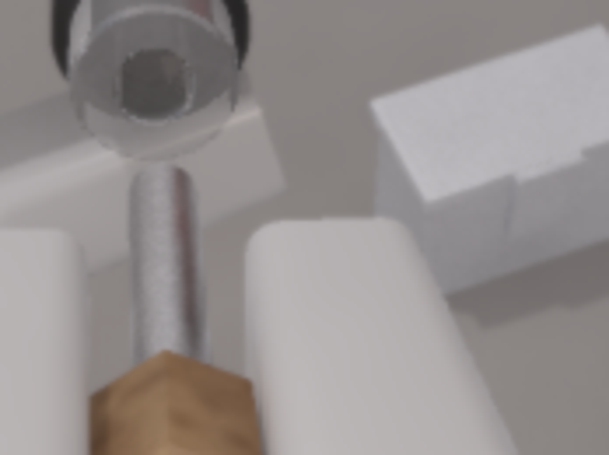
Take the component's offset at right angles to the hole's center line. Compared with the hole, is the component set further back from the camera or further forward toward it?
Further back
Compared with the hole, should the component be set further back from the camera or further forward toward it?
Further forward
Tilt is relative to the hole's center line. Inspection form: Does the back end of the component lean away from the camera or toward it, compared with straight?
The back end leans 2° toward the camera.
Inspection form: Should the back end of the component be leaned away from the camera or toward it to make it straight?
The back end should be leaned 2° away from the camera.
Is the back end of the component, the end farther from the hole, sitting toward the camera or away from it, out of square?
Toward the camera
